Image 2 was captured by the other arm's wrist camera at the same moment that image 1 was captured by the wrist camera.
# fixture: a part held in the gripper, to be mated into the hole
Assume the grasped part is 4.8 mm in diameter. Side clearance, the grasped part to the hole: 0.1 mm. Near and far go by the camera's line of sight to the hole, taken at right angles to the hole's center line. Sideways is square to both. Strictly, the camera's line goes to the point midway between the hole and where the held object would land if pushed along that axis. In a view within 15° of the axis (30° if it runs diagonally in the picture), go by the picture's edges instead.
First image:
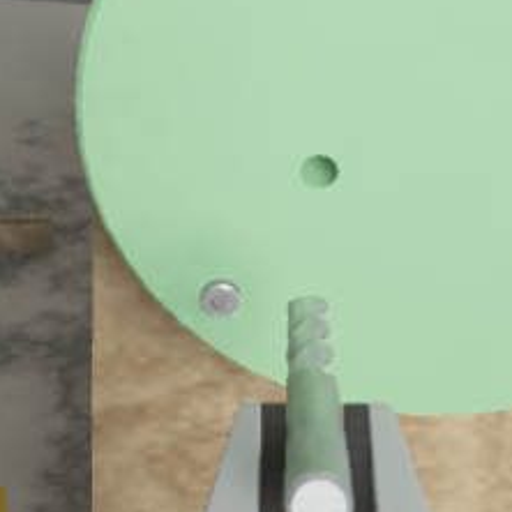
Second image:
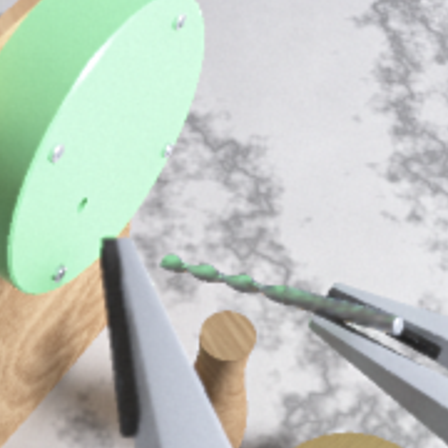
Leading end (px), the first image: [307, 306]
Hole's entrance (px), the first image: [319, 171]
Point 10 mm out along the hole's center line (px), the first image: [320, 214]
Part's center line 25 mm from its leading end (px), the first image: [310, 356]
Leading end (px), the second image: [164, 260]
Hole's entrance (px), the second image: [81, 205]
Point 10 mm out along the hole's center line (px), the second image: [110, 222]
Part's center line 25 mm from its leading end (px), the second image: [238, 282]
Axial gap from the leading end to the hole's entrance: 29 mm
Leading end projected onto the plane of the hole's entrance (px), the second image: [78, 209]
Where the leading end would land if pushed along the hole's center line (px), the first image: [305, 170]
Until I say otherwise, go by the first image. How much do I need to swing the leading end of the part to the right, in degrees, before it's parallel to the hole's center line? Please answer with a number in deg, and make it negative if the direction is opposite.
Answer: 1
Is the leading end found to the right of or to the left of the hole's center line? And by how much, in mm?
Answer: 2 mm left
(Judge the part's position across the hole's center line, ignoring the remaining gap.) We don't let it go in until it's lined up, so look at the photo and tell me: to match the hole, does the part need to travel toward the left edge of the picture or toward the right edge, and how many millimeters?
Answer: Toward the right edge, 2 mm
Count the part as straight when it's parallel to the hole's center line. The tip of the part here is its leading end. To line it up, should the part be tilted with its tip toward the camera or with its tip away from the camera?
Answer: Tilt it 25° with its tip toward the camera.
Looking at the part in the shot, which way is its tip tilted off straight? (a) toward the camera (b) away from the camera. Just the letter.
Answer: b
